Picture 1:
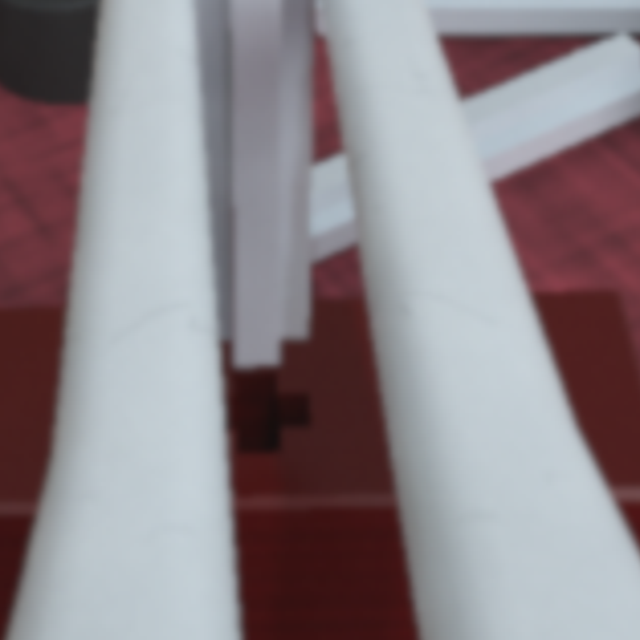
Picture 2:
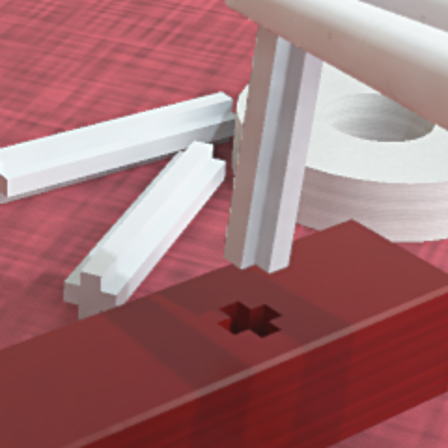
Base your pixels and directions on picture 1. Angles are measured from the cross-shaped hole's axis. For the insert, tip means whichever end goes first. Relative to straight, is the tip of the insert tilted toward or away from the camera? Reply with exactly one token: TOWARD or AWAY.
AWAY
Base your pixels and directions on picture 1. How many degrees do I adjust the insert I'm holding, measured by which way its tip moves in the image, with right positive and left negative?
2°
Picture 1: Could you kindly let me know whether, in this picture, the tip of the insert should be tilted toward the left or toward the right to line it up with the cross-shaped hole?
The tip should be tilted toward the right.
